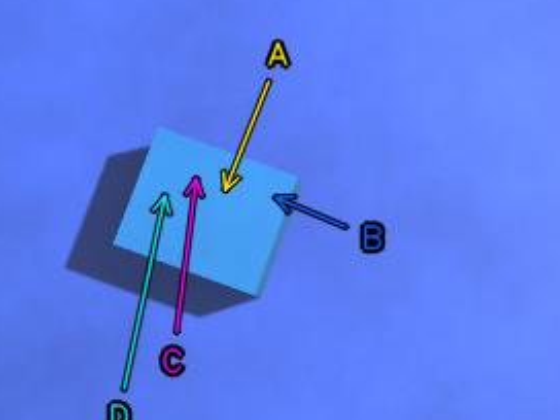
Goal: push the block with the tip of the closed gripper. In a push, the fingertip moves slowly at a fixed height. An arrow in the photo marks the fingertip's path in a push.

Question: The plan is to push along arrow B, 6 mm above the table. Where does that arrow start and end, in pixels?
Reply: From (345, 226) to (276, 197)

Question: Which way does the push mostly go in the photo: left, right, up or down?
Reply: left

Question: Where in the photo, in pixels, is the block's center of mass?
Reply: (211, 214)

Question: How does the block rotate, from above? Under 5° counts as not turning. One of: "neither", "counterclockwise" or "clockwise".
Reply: counterclockwise
